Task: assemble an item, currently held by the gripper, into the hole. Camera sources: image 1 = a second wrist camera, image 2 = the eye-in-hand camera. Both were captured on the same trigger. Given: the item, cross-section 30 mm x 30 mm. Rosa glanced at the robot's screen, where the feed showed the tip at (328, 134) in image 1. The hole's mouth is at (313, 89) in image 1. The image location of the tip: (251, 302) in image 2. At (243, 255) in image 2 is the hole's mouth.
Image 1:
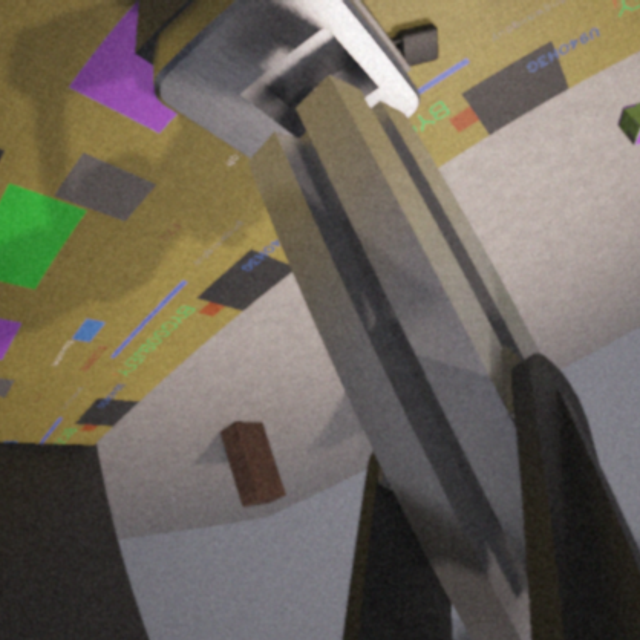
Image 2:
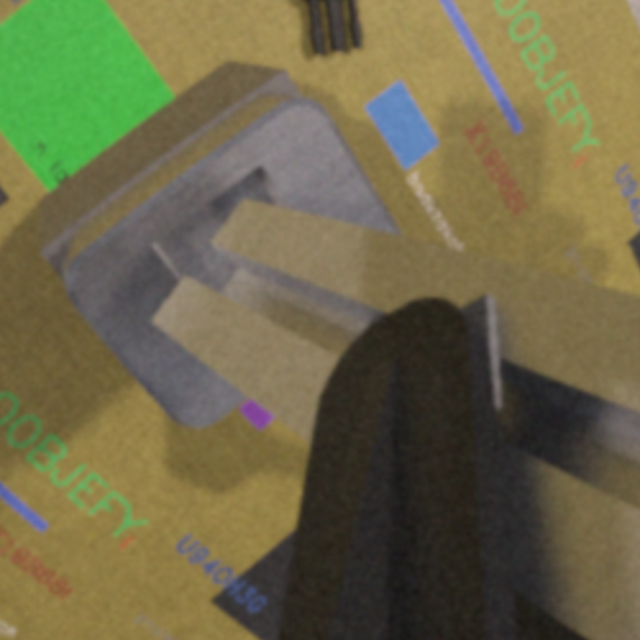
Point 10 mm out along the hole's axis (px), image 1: (321, 108)
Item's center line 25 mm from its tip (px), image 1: (367, 210)
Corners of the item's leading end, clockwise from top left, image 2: (244, 198), (342, 287), (259, 401), (151, 321)
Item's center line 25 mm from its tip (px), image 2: (305, 330)
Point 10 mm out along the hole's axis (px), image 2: (254, 267)
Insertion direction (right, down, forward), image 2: [-0.45, -0.33, 0.83]
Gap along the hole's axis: 27.0 mm
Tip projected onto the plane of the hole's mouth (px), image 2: (222, 267)
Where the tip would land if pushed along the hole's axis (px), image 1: (304, 77)
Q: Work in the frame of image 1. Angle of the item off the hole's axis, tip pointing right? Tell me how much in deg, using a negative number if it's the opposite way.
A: -3
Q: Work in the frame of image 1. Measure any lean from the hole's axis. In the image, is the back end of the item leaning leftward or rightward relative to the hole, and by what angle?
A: Rightward, 3°
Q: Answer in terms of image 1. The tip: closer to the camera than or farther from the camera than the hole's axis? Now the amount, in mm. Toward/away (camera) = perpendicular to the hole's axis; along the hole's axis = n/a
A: 5.6 mm closer
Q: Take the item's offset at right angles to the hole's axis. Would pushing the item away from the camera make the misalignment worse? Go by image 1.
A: No
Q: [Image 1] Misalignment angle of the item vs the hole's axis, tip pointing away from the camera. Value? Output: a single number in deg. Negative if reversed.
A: -9
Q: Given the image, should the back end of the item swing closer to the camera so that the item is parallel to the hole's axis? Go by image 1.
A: Yes
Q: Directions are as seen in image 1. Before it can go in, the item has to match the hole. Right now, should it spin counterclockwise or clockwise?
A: clockwise
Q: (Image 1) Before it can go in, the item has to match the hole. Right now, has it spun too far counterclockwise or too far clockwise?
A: counterclockwise
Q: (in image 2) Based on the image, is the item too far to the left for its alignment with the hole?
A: Yes
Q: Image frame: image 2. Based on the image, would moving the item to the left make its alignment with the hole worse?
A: Yes
